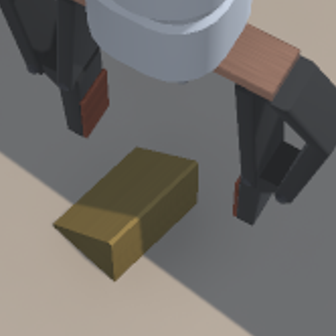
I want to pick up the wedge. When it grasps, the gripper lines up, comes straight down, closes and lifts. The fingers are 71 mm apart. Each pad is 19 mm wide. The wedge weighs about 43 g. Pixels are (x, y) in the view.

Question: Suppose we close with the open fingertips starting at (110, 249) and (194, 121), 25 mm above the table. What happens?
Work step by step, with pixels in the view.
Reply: Way in: a finger hits the wedge at (117, 239).
Answer: A finger hits the wedge on the way in.
